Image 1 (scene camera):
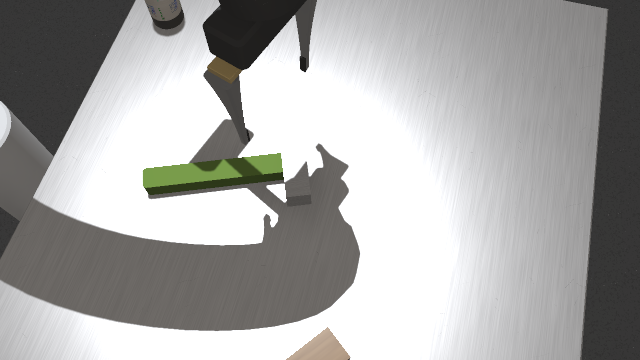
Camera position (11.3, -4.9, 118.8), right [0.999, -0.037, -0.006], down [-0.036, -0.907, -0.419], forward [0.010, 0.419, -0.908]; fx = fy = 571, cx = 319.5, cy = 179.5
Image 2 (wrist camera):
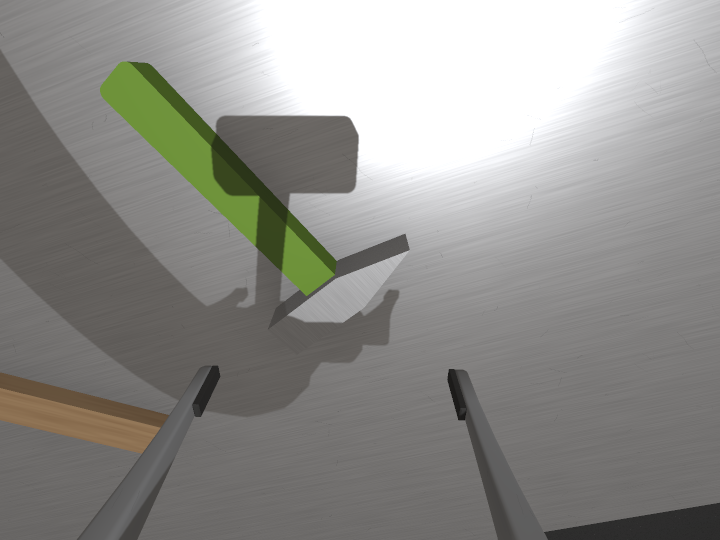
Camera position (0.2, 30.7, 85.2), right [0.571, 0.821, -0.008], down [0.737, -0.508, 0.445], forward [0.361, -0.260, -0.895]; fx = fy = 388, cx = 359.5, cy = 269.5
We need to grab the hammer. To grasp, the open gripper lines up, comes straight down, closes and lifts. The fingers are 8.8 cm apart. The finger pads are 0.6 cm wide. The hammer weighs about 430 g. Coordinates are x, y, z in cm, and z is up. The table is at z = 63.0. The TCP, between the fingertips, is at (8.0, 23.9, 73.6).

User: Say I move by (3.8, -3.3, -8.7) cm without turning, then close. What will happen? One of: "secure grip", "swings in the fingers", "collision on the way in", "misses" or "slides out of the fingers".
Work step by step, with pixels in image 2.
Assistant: Open fingertips: (268, 339) and (404, 341)
Their height above the table: 1.8 cm
Way in: clear.
The fingers overlap it by 0.7 cm from their tips.
They meet a corner or a slope.
That's too steep for friction to hold.
Answer: slides out of the fingers
